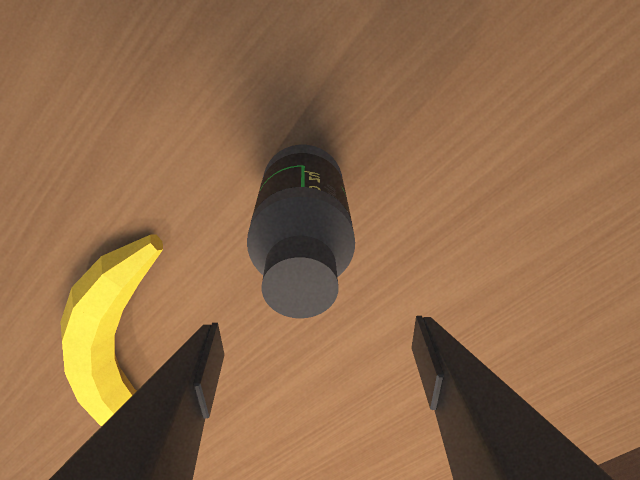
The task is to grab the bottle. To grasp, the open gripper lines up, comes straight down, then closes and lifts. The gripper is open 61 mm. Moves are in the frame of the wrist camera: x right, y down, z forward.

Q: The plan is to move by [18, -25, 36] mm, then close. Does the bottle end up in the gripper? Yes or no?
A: No

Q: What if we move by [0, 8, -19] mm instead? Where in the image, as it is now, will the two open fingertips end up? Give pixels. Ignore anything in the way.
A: [202, 385] and [430, 377]

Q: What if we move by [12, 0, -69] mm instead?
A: [179, 465] and [616, 448]

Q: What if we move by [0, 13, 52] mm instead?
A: [251, 336] and [385, 332]

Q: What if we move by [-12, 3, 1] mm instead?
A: [186, 346] and [376, 339]

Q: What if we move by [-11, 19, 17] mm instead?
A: [202, 378] and [370, 372]

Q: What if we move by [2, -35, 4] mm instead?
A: [231, 227] and [417, 221]

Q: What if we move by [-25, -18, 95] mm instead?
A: [221, 263] and [329, 260]

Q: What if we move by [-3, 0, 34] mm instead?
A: [236, 317] and [386, 311]
